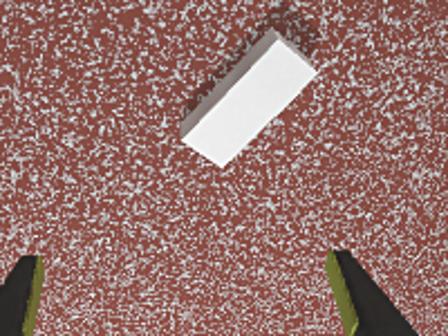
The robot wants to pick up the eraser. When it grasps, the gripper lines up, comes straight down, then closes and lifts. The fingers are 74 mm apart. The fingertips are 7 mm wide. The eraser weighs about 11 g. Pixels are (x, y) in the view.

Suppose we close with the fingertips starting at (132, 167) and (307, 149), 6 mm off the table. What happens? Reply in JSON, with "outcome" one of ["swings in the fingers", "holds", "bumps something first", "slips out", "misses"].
{"outcome": "slips out"}
